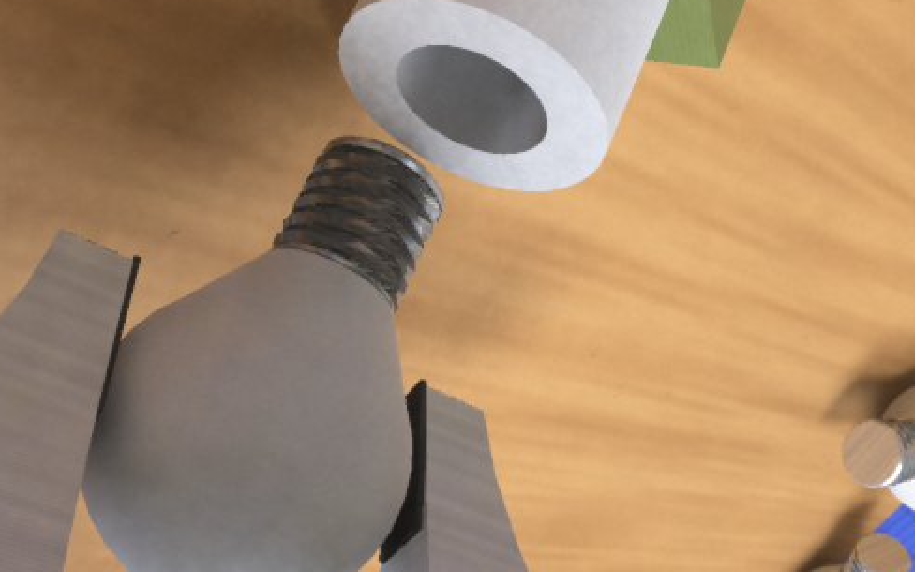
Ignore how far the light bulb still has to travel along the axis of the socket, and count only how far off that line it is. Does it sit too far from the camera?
Yes.

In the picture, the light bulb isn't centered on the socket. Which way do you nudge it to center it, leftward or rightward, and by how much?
Rightward, 4 mm

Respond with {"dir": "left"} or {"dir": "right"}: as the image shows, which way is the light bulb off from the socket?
{"dir": "left"}

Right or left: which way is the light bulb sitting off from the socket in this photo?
left
